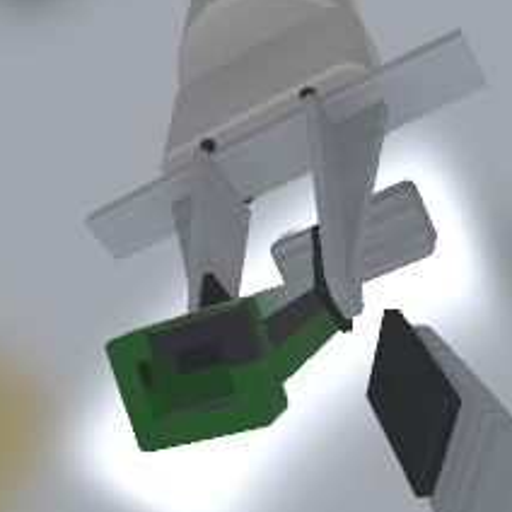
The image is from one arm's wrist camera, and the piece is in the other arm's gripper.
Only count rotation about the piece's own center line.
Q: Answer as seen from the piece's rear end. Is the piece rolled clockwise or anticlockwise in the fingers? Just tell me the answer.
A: anticlockwise
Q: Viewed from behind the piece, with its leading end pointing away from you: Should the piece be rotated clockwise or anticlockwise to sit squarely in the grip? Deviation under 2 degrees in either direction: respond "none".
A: clockwise
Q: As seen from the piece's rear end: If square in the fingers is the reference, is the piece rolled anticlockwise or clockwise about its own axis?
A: anticlockwise
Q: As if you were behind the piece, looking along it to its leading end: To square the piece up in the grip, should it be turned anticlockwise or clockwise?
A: clockwise
